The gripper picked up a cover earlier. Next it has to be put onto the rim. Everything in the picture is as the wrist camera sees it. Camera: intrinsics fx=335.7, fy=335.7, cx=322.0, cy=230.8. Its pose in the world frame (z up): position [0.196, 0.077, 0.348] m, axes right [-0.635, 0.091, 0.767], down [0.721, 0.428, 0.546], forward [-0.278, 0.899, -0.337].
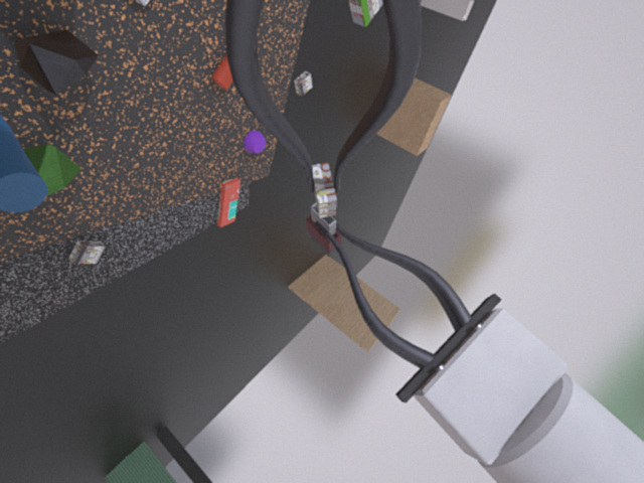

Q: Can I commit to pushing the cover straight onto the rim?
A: Not yet. Swing the cover's back end 3 degrees away from the camera, pivoting on its leading end. Roll it 31 degrees counterclockwise, as seen from its back end. Then slide it straight on.

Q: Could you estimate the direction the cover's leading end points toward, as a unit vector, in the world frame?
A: [-0.04, 0.99, -0.14]

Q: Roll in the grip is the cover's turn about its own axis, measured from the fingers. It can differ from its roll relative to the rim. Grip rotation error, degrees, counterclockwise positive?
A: +11°

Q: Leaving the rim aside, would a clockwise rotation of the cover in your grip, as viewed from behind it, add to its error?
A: No

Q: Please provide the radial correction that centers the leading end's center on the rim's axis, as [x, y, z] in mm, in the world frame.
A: [0.2, 0.0, -0.3]

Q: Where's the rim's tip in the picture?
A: (323, 214)

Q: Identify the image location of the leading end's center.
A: (323, 199)

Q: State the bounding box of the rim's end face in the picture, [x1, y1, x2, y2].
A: [310, 201, 336, 226]

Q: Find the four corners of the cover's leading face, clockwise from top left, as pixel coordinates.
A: (312, 183), (328, 180), (335, 215), (319, 218)

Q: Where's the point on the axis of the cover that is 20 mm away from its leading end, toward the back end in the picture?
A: (323, 184)

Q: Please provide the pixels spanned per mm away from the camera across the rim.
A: 1.3

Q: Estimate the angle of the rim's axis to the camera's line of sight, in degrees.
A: 24 degrees

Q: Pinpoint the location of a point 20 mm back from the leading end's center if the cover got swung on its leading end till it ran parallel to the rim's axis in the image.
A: (323, 183)

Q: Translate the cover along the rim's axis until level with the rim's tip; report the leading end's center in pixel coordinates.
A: (323, 214)
